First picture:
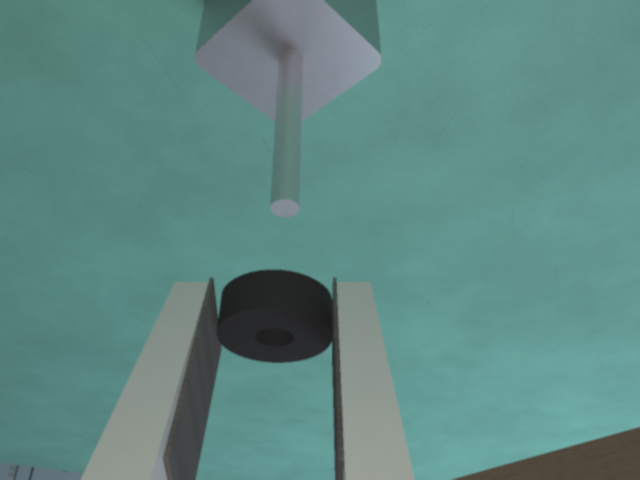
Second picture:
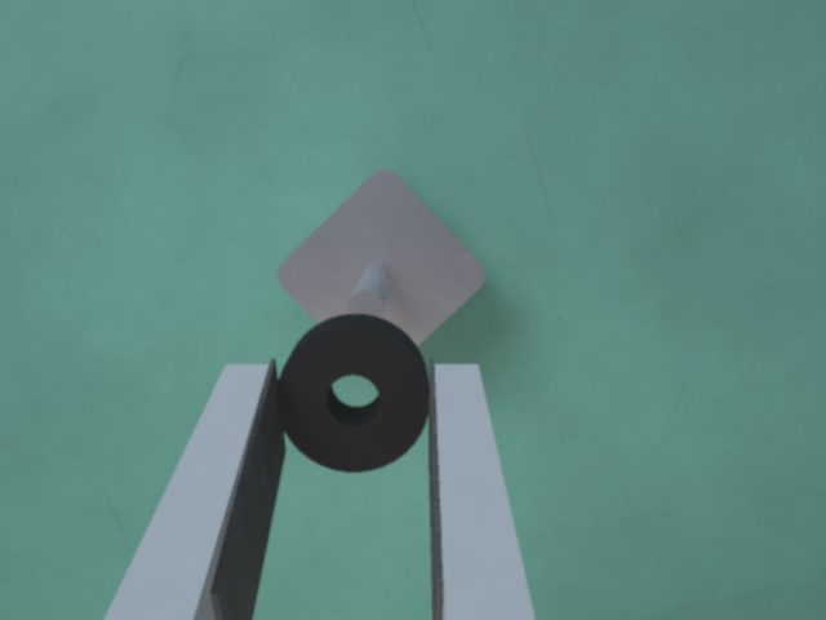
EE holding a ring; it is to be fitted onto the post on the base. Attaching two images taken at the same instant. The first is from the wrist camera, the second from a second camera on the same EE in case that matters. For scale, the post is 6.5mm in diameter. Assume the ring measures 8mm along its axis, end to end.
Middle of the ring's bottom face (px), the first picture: [276, 299]
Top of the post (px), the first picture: [285, 208]
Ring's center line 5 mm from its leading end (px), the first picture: [275, 323]
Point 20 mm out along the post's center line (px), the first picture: [281, 288]
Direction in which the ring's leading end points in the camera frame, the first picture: [0.01, -0.80, 0.60]
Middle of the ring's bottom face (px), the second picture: [356, 383]
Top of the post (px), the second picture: [365, 308]
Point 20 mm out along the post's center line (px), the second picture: [356, 329]
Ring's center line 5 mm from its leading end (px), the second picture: [354, 394]
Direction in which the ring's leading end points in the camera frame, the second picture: [-0.01, -0.21, 0.98]
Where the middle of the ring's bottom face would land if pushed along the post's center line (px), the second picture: [367, 346]
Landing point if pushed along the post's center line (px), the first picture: [281, 189]
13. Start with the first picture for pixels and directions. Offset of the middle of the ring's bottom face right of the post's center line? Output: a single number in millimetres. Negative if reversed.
-0.8
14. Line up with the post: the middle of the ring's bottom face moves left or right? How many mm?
0.8 mm right
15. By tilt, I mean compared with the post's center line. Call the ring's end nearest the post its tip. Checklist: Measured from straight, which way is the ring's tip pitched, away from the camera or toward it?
The tip is pitched 3° away from the camera.
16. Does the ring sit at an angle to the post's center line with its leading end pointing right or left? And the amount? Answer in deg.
1° right
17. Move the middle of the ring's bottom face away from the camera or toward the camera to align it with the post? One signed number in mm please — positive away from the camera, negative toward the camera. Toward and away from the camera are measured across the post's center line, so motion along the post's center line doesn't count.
6.7
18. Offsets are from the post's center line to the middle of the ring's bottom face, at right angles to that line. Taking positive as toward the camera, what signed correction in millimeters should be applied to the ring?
-6.7 mm
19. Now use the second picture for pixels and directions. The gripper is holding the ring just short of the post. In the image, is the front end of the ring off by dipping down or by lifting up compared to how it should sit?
up
